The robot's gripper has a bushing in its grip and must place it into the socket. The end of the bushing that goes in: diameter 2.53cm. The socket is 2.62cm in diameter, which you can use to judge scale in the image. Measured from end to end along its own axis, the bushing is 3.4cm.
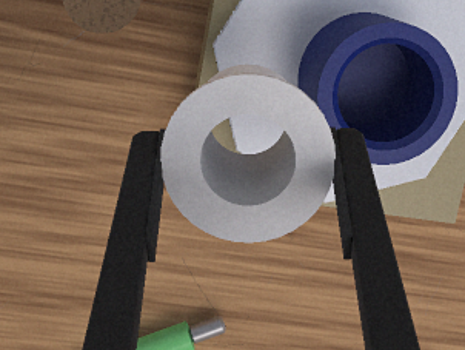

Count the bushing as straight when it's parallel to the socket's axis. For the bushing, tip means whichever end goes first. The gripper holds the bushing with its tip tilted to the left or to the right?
The tip is tilted to the right.
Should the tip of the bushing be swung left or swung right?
It should be swung left.
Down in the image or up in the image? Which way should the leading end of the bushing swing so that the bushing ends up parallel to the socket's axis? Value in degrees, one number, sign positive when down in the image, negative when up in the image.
1
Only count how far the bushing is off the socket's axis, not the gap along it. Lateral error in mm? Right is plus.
-38 mm
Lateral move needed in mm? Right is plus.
38 mm
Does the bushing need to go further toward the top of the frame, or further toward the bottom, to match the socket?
Further toward the top
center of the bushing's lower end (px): (247, 116)
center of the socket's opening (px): (388, 94)
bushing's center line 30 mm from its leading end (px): (248, 155)
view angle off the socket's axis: 22°
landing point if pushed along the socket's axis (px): (240, 106)
